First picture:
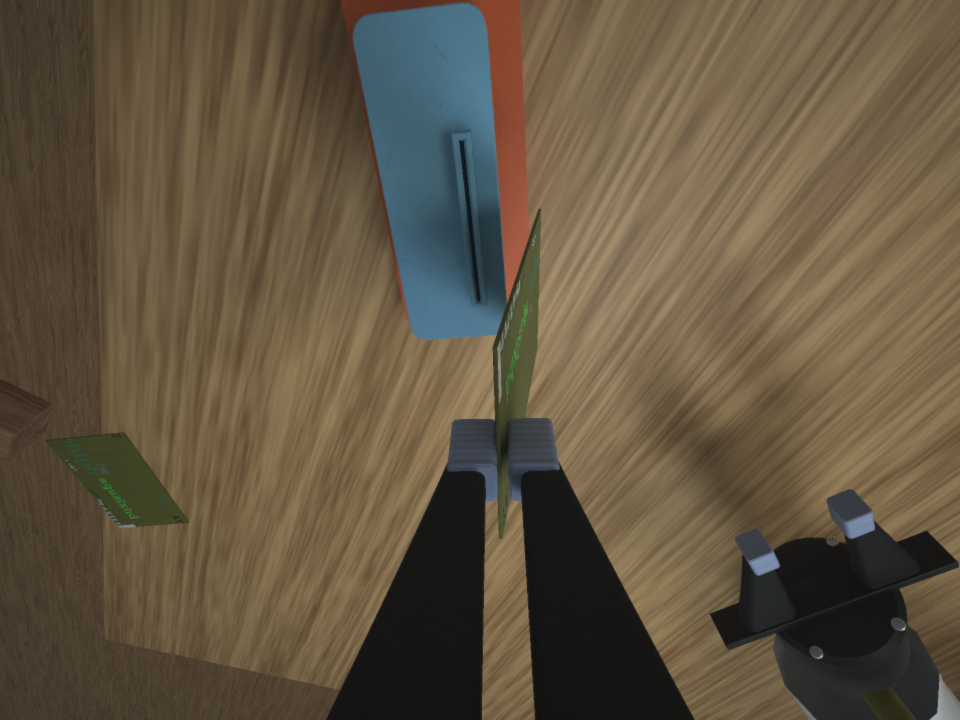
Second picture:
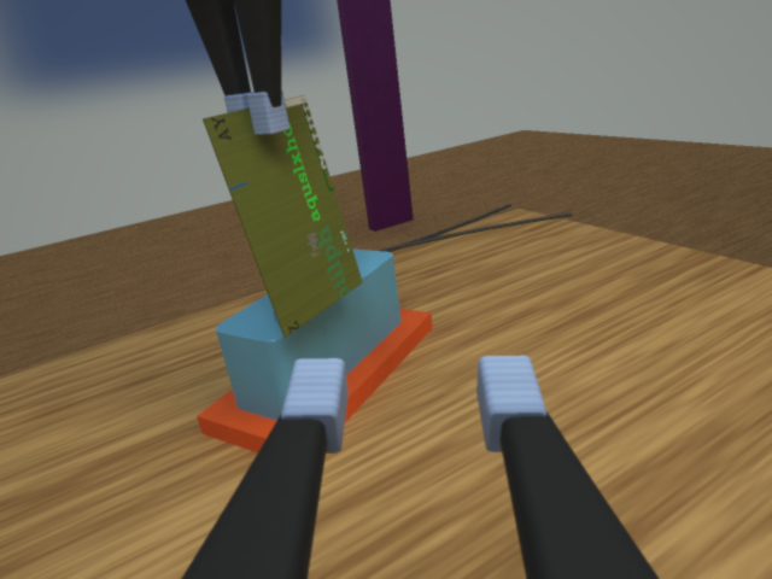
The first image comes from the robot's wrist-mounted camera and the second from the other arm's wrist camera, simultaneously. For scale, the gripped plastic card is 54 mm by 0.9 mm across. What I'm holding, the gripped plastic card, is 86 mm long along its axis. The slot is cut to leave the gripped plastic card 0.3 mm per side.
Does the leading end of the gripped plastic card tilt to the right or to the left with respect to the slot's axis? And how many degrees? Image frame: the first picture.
10 degrees right
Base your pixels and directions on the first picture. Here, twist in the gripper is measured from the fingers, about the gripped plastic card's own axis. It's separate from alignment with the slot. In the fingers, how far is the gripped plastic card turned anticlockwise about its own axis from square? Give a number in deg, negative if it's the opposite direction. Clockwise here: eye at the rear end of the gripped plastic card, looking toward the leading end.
0
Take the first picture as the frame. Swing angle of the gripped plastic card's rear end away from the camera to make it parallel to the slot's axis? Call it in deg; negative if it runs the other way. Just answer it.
0
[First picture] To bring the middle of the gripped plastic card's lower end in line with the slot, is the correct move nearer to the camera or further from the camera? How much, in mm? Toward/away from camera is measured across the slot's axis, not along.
22 mm nearer
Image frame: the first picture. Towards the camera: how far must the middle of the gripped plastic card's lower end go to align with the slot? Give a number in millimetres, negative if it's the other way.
22
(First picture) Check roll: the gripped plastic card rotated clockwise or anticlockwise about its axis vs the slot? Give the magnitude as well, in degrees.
3 degrees clockwise
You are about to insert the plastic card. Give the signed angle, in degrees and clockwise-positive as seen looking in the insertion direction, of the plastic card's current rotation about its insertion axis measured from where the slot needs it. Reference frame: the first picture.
+3°
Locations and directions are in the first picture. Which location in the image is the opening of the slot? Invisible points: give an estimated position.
(470, 229)
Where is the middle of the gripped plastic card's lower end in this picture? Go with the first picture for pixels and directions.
(537, 285)
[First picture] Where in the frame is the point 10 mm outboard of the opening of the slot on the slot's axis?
(469, 238)
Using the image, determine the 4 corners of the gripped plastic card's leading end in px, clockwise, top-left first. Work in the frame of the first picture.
(538, 212), (541, 212), (537, 346), (535, 346)
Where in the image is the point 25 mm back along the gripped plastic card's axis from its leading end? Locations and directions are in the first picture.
(530, 318)
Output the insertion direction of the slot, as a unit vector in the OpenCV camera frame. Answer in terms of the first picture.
[0.03, -0.54, 0.84]
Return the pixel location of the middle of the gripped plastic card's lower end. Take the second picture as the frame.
(326, 307)
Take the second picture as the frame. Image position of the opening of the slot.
(317, 284)
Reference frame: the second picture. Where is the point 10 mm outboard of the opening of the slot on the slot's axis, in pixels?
(313, 265)
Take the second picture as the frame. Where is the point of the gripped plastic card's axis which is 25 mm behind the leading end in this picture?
(308, 254)
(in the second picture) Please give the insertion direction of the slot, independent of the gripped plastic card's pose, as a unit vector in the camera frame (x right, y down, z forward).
[0.12, 0.91, 0.40]
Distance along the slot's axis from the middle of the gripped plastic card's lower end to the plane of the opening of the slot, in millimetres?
1 mm
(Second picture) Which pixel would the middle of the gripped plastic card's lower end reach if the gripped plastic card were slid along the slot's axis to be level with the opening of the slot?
(327, 310)
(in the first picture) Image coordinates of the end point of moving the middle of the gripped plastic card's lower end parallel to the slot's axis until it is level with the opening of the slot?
(537, 283)
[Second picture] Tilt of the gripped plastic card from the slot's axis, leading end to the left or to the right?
right
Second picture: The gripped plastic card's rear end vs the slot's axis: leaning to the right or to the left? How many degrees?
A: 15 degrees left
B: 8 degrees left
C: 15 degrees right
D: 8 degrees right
B
